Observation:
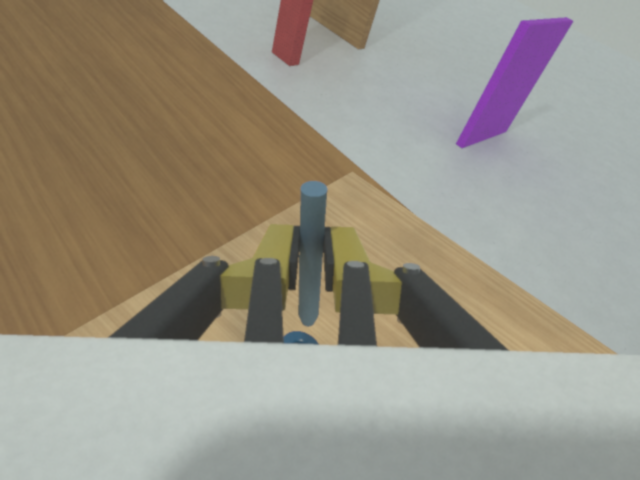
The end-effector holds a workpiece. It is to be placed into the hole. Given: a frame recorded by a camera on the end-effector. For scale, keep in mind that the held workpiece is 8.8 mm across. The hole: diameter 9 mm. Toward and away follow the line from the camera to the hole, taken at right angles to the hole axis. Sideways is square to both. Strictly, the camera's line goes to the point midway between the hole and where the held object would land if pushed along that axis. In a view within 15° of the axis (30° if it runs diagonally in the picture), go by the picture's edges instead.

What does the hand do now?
Swing the workpiece's rear end 16° right and 8° away from the camera, pivoting on its tip. Move the workpiece 3.2 mm right and 5.0 mm towards the camera. Then guide it straight in.
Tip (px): [308, 321]
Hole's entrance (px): [301, 348]
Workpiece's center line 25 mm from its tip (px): [309, 282]
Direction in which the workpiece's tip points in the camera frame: [-0.05, 0.74, 0.67]
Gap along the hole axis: 11.9 mm
